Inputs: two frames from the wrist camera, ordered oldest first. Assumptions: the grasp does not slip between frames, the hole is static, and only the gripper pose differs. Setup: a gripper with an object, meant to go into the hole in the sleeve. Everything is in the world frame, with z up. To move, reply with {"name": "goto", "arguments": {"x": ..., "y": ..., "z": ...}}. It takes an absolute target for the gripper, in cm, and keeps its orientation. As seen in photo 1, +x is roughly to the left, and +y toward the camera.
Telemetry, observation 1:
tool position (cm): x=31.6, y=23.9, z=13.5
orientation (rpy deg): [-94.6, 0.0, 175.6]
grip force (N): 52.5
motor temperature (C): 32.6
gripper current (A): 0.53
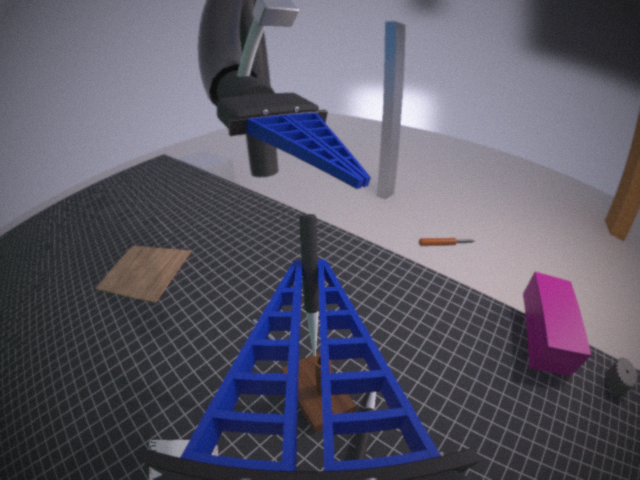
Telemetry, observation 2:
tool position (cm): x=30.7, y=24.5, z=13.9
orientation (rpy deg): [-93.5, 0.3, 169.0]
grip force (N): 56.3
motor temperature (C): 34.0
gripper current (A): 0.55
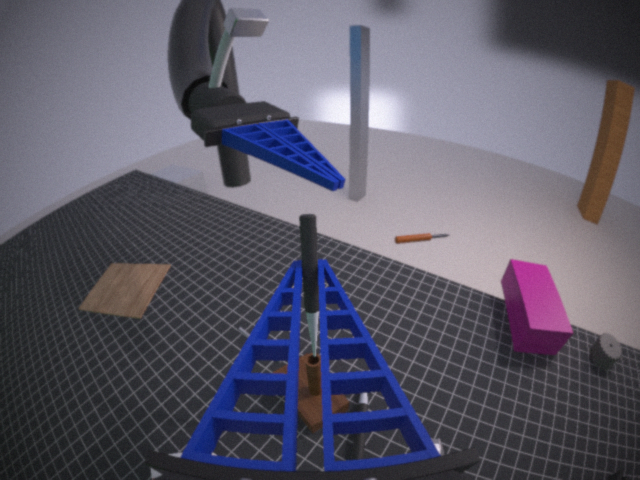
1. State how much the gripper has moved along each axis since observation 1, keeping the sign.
x=-0.9, y=0.6, z=0.4
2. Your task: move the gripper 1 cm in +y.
{"name": "goto", "arguments": {"x": 30.7, "y": 25.5, "z": 13.9}}
